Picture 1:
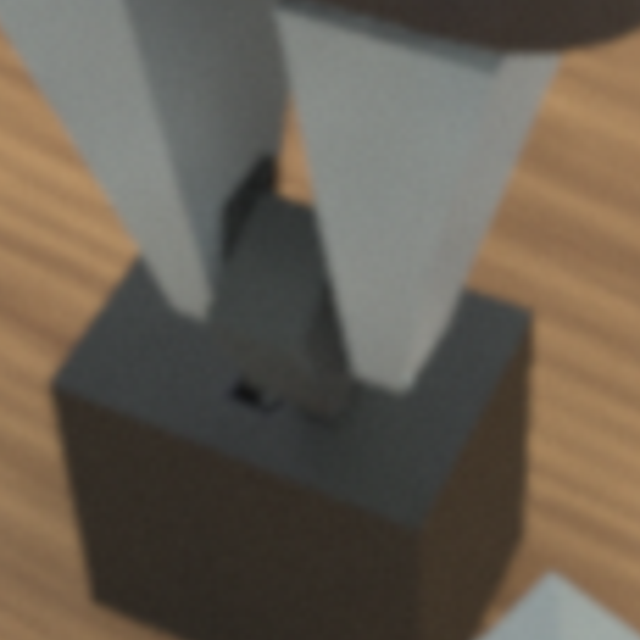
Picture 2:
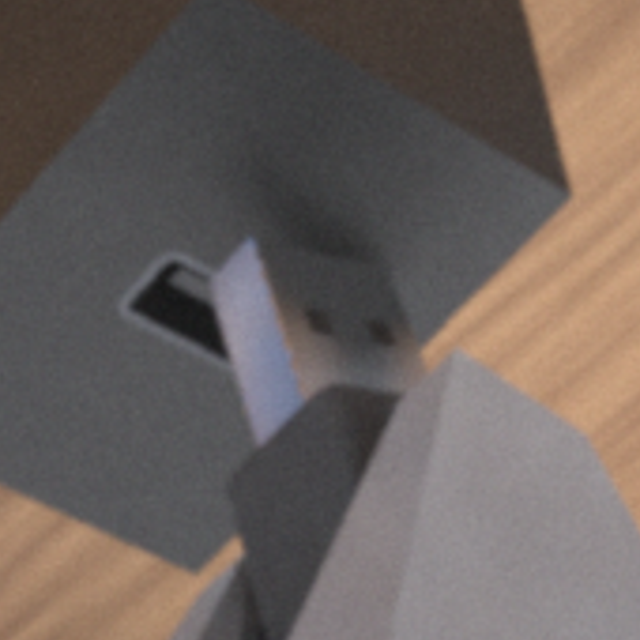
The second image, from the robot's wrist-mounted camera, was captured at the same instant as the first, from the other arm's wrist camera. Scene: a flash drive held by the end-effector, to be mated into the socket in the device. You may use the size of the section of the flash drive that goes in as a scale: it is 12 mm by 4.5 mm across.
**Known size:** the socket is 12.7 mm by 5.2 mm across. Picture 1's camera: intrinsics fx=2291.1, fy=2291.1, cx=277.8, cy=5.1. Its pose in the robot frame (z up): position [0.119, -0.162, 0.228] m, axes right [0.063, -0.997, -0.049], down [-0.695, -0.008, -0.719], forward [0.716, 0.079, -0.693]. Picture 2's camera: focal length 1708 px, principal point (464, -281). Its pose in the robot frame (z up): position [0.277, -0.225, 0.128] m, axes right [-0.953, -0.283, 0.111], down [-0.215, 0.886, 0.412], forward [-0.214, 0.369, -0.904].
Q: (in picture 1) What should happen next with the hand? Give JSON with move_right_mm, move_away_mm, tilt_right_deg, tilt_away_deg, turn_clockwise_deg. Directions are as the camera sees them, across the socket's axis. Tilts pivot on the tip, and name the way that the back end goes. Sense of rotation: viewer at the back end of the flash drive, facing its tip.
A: {"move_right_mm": -6.7, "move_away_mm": 3.8, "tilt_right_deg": 11, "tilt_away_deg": 18, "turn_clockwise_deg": 0}

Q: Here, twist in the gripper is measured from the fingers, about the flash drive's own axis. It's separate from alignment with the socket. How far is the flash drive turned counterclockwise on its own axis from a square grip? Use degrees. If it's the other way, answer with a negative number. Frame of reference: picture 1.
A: 0

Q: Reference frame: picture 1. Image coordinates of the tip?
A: (346, 373)

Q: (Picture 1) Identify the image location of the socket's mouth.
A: (278, 360)

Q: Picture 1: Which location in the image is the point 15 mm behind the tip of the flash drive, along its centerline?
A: (313, 322)

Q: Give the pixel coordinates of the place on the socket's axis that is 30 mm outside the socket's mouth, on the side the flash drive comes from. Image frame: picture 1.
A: (262, 161)

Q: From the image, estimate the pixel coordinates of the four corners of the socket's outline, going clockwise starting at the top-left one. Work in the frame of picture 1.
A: (283, 307), (329, 323), (272, 416), (226, 398)

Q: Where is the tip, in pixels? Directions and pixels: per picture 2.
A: (299, 272)

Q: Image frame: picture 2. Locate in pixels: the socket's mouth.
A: (227, 324)

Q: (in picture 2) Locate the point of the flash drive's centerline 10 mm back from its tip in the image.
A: (348, 412)

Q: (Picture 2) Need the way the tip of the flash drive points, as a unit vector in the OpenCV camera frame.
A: [-0.36, -0.60, 0.72]

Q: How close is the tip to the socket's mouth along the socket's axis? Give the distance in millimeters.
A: 2.2 mm

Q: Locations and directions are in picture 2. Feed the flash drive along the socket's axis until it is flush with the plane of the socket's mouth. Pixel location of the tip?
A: (298, 248)

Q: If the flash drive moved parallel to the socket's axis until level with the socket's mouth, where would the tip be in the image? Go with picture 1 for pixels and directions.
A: (346, 386)
